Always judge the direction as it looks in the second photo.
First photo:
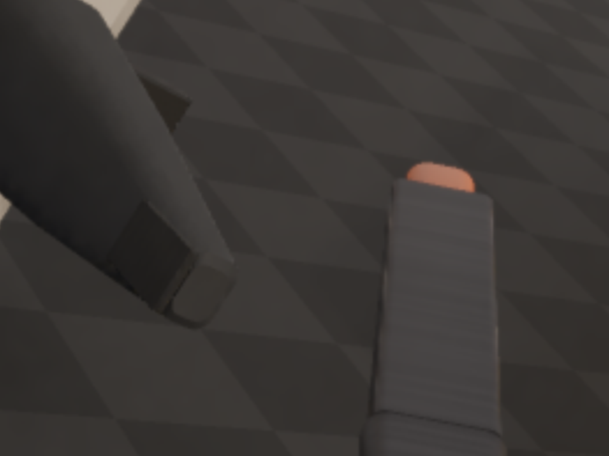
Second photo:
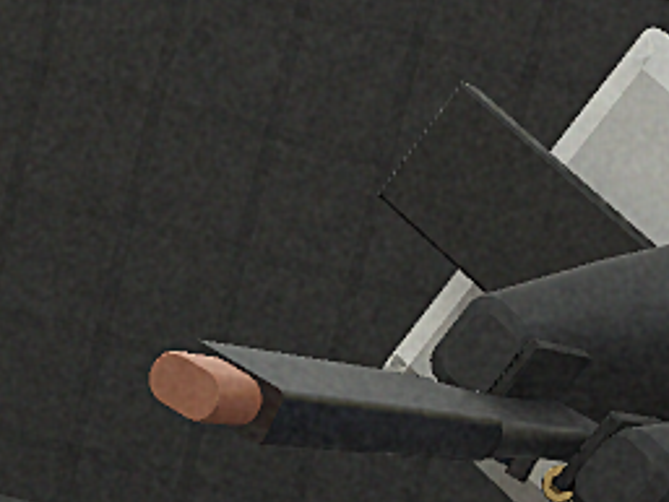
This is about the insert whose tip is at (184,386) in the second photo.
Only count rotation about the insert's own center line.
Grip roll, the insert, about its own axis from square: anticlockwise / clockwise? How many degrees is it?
12° anticlockwise
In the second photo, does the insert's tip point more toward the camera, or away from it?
Toward
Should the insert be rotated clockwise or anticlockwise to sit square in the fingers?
Clockwise
